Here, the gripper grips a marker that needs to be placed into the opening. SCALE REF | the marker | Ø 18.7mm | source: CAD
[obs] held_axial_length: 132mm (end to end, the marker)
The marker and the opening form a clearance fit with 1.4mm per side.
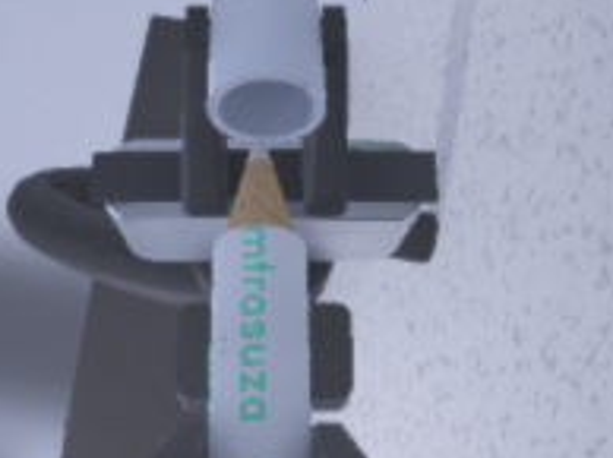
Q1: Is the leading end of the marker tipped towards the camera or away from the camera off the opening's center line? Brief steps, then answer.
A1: If it were straight, the marker would be seen about 56° from end-on
It's seen about 52° from end-on
Its back end leans 56 - 52 = 4° towards the camera, so its leading end points away from the camera
So: away
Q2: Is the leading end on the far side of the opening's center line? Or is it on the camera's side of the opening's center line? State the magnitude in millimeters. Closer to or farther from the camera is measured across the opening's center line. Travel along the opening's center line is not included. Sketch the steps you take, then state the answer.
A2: Leading end at [259, 140], opening at [266, 110]
Gap along the axis ≈ 4.6 mm
Pushed straight in, it lands at [259, 124]
Its miss has a component of 13.9 px away from the camera
Scale that way ≈ 2.64 px/mm
Offset = 13.9 / 2.64 = 5.3 mm
So: 5.3 mm to the far side
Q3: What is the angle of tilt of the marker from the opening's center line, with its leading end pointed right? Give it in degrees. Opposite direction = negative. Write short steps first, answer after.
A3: Leading end at [259, 140]
50 mm back along its center line: [259, 349]
If it were straight, that would be at [259, 355]
The difference has a component of 0.6 px right
At about 5.21 px/mm, that's 0.6 / 5.21 = 0.1 mm
Its back end leans asin(0.1 / 50) = 0° that way
So: 0
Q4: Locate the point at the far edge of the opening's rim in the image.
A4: [266, 137]
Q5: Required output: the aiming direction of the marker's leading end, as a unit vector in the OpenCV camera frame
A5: [0.02, -0.89, 0.45]
